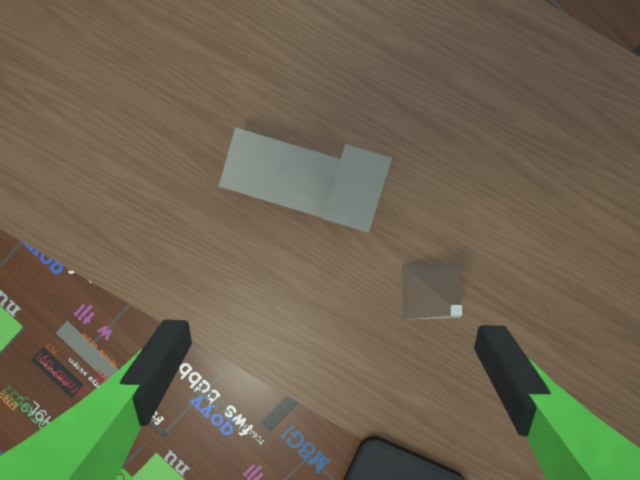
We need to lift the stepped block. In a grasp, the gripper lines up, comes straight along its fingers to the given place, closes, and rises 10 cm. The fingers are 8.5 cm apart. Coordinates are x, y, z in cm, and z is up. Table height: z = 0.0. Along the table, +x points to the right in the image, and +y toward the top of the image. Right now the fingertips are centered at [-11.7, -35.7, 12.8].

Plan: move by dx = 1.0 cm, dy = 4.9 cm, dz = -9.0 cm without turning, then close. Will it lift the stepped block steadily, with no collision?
Yes.

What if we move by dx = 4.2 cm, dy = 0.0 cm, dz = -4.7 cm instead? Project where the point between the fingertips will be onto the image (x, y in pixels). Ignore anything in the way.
[431, 300]

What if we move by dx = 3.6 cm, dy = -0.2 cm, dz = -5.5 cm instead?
[413, 301]

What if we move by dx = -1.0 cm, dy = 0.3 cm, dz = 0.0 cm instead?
[298, 325]

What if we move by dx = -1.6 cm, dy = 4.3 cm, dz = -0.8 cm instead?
[281, 192]

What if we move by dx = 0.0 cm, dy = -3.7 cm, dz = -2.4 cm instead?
[331, 411]

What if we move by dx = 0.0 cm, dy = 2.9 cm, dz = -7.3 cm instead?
[331, 230]

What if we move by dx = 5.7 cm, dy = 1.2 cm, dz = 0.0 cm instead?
[527, 295]

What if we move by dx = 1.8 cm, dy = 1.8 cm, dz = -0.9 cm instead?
[387, 269]
